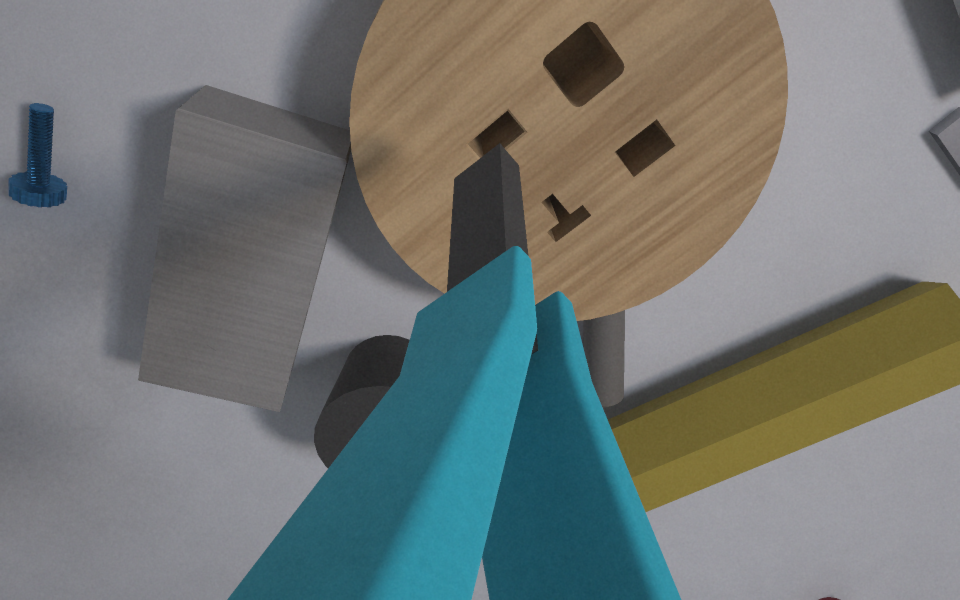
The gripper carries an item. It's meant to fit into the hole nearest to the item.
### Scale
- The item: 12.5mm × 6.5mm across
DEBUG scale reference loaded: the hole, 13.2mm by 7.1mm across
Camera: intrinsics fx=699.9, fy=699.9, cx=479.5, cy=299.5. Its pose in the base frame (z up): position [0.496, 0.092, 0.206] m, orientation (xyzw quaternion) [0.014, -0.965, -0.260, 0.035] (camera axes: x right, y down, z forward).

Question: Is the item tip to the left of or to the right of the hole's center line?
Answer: left
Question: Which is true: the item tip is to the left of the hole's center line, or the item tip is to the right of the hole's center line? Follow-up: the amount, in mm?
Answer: left, 3.9 mm
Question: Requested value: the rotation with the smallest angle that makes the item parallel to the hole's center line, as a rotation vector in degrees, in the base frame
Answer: [6, -3, 0]
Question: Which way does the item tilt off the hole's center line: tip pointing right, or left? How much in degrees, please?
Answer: right, 5°
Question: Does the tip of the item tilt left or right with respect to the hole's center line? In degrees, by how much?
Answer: right, 5°
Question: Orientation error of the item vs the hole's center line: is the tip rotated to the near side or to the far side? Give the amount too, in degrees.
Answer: near side, 5°
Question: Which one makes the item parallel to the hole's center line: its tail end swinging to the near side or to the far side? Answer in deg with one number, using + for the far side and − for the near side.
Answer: -5
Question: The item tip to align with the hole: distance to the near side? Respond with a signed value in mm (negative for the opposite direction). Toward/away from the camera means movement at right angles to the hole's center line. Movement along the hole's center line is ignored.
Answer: -4.2
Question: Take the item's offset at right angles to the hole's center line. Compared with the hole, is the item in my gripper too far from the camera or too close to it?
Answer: It's too close to the camera.
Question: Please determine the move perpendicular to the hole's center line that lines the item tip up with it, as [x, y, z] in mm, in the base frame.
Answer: [-4.9, 3.0, 0.0]
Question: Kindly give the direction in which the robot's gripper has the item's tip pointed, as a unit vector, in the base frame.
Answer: [-0.06, -0.10, -0.99]
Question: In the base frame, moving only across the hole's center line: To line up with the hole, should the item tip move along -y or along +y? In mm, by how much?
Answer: +y, 3.0 mm
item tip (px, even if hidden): [486, 170]
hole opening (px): [496, 138]
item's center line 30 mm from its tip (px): [487, 243]
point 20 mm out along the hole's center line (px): [503, 164]
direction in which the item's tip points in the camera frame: [0.00, -0.59, 0.81]
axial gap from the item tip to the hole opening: 32.4 mm
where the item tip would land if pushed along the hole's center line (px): [477, 126]
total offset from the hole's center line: 5.7 mm
